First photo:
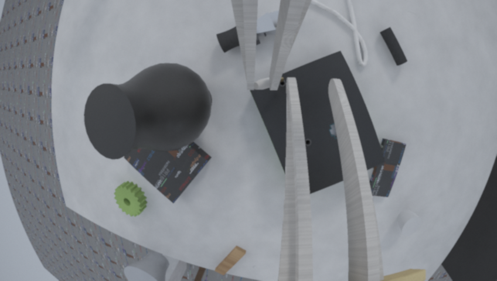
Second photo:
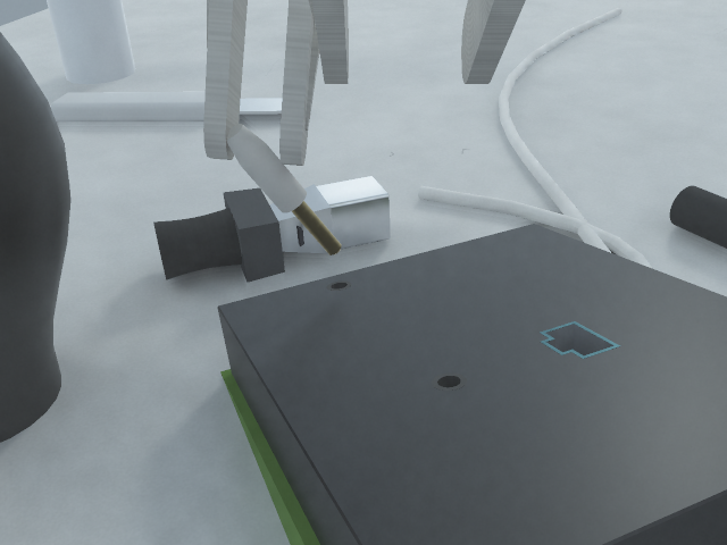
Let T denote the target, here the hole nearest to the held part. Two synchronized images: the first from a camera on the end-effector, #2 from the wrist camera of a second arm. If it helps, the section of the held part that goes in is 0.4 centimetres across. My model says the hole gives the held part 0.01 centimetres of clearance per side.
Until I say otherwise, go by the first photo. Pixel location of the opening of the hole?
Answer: (282, 83)
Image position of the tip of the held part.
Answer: (282, 79)
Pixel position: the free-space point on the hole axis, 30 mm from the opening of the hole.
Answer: (280, 75)
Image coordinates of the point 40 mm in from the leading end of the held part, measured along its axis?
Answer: (255, 85)
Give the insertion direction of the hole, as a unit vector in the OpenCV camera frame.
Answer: [0.20, -0.08, 0.98]
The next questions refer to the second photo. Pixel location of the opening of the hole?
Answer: (339, 285)
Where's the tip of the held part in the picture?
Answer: (336, 250)
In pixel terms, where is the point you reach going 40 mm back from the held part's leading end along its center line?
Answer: (233, 131)
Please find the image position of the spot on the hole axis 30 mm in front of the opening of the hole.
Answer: (321, 169)
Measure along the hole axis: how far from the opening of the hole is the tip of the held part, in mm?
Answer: 8.9 mm
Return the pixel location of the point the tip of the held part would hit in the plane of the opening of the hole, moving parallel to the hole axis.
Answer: (341, 283)
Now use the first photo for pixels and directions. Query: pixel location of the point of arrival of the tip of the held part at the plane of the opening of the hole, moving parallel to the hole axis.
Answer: (282, 81)
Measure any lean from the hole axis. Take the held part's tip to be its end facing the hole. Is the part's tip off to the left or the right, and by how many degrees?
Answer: The right, 26°
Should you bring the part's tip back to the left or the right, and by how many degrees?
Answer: The left, 26°
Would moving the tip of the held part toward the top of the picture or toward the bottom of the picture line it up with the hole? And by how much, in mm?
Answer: down, 1.5 mm
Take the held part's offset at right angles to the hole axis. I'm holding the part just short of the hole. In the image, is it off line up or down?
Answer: up
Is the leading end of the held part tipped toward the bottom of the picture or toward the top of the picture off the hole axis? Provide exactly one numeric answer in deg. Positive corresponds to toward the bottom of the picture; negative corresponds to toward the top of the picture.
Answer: -18
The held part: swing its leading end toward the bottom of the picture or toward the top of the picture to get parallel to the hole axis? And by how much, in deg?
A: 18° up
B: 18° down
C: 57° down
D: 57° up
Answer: B
